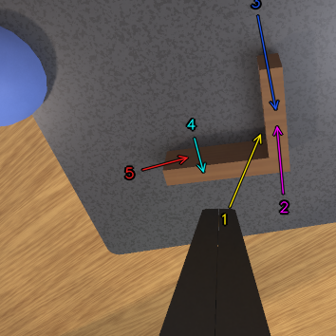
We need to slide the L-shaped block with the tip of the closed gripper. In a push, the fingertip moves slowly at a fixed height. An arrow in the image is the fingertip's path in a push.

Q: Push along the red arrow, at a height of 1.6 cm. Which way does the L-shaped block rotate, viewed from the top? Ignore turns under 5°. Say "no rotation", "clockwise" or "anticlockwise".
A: no rotation
